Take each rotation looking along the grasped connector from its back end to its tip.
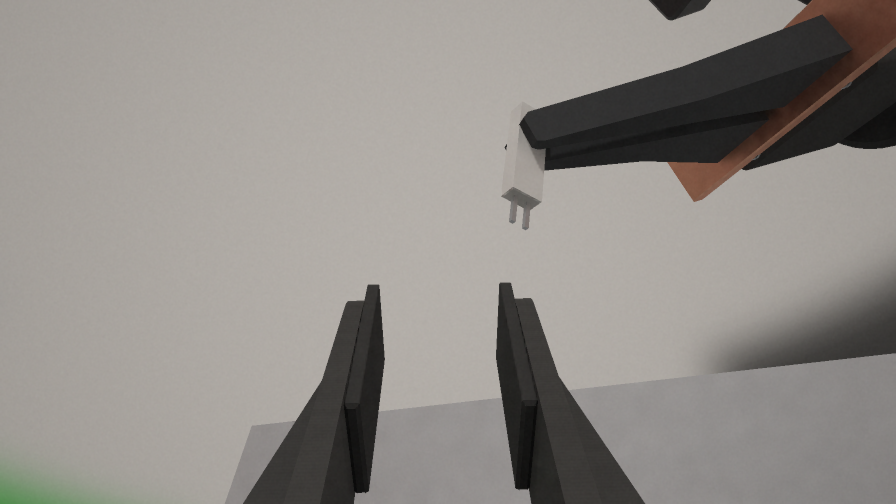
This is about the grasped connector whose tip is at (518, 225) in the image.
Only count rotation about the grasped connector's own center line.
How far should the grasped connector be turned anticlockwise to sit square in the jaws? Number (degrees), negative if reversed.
-13
